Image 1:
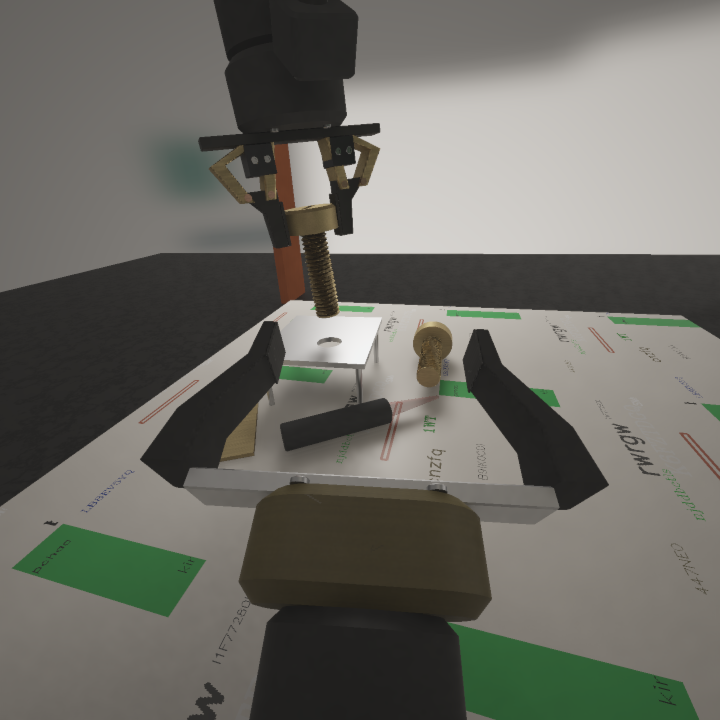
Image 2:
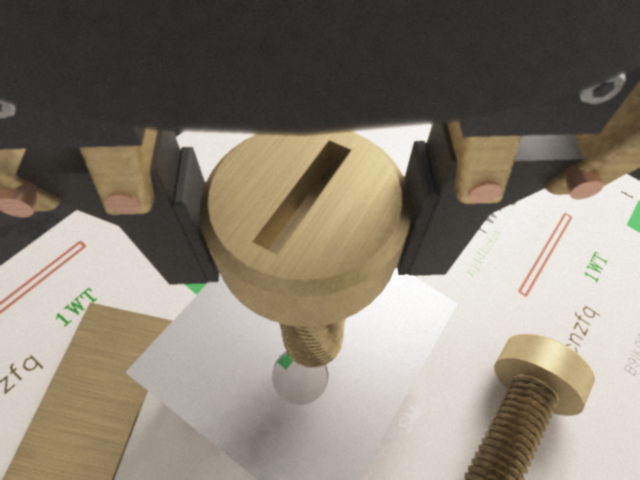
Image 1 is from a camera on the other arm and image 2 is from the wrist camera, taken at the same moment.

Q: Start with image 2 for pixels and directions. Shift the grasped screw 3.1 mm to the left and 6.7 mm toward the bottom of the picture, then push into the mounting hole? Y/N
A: No. Tilt the grasped screw's upper end 5° to the right, pivoting on its tip. Then make that move, and guide it straight in.
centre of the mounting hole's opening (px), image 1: [329, 342]
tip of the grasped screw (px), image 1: [328, 314]
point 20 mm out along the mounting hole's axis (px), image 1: [327, 319]
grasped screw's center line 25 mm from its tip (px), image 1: [322, 284]
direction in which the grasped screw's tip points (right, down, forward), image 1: [0.13, 0.87, 0.48]
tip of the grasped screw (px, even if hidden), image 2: [313, 339]
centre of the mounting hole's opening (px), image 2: [300, 375]
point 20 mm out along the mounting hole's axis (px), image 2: [303, 360]
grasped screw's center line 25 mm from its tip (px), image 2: [311, 311]
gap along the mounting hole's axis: 21.9 mm
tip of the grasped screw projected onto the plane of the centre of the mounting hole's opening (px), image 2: [308, 357]
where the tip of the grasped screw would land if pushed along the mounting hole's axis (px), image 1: [330, 338]
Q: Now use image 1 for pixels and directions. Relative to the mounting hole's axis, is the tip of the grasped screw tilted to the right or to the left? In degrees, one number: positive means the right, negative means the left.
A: 5
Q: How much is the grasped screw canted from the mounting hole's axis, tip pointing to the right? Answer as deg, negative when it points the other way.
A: 5
